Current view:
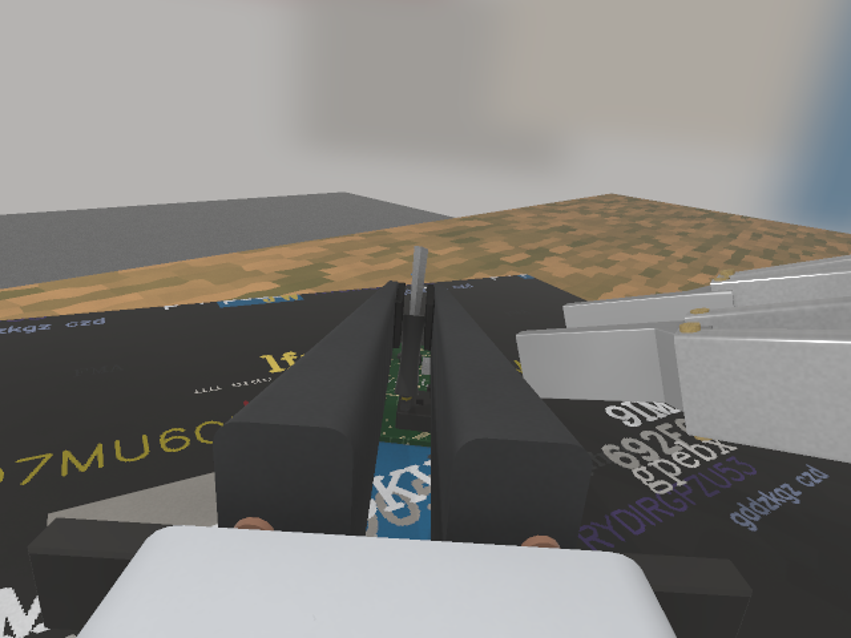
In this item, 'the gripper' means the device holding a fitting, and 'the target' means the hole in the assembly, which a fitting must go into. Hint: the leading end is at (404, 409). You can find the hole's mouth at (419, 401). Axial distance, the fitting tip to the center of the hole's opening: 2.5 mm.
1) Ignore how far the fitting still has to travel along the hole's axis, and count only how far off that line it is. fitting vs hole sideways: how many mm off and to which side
5.2 mm, left

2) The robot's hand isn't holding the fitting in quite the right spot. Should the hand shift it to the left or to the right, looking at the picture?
It should shift it to the right.

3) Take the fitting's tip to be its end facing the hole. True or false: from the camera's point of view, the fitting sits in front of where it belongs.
True

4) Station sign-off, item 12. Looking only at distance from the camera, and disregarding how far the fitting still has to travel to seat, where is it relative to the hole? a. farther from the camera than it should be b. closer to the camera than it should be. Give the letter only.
b

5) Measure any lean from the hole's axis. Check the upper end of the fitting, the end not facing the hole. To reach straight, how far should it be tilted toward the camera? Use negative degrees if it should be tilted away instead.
20°

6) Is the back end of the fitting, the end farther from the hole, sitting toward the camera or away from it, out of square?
Away from it

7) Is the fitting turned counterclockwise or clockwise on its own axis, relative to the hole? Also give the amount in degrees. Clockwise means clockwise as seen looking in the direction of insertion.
Can't tell exactly from this view: somewhere between 51° clockwise and 2° counterclockwise. A closer look or another angle would help.

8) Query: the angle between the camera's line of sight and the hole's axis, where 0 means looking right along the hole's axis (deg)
59

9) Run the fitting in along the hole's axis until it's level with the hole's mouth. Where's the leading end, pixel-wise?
(404, 415)

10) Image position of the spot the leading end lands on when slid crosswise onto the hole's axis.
(420, 396)

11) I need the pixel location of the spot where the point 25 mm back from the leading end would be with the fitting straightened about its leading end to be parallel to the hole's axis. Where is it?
(411, 346)
